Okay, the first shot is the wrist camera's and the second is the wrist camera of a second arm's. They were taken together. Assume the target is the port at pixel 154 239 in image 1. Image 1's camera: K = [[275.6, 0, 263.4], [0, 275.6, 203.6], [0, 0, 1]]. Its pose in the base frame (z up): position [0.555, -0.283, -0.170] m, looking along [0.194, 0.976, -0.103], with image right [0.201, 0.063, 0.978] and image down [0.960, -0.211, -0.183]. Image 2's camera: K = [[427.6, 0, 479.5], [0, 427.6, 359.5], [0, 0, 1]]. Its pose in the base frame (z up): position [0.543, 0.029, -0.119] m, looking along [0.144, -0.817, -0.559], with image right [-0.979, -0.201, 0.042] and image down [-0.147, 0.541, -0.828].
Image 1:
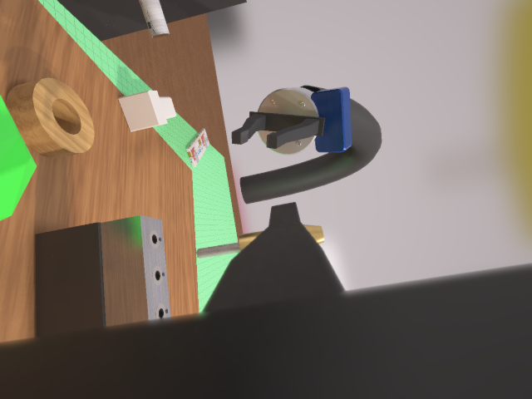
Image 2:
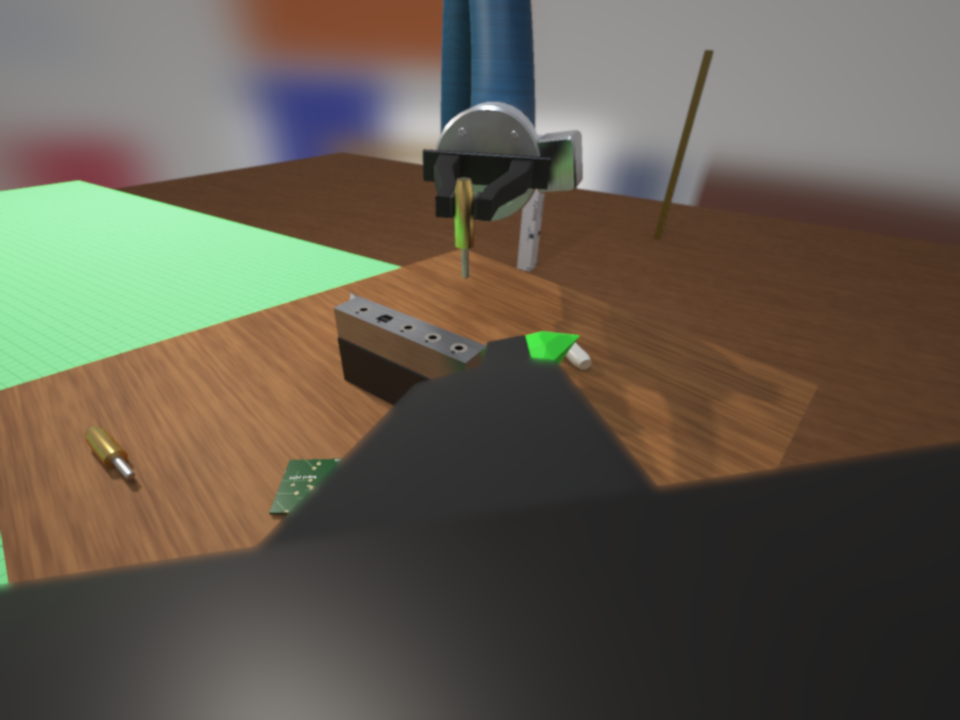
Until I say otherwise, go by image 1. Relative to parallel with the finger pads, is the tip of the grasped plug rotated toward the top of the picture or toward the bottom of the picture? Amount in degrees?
up, 2°
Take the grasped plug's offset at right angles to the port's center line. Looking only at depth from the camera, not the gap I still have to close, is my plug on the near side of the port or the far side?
It's on the near side.
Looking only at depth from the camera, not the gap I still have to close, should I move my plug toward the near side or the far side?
Toward the far side.
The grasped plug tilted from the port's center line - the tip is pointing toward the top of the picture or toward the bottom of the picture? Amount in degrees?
up, 1°
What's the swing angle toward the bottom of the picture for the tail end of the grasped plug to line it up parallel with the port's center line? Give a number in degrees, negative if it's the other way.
-1
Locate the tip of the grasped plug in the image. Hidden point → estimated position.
(197, 253)
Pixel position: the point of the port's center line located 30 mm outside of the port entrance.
(212, 228)
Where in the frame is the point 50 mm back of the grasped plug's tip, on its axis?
(321, 234)
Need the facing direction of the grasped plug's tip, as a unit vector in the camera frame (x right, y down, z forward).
[-0.99, 0.16, 0.05]
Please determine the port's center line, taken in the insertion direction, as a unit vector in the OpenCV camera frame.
[-0.98, 0.18, 0.10]
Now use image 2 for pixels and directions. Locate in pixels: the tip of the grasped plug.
(465, 277)
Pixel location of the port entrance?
(458, 348)
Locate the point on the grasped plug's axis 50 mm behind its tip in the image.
(463, 179)
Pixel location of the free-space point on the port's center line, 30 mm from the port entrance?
(459, 296)
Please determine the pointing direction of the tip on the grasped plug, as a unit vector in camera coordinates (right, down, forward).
[0.00, 0.81, 0.59]
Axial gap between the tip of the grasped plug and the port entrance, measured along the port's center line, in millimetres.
29.4 mm
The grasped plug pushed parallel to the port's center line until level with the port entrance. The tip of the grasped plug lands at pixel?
(464, 325)
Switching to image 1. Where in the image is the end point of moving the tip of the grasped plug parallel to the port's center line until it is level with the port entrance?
(129, 265)
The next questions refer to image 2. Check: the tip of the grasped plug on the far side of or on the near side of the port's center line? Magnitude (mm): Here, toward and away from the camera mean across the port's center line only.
far side, 24.6 mm
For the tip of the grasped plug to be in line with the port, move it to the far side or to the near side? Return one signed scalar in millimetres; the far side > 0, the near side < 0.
-24.6
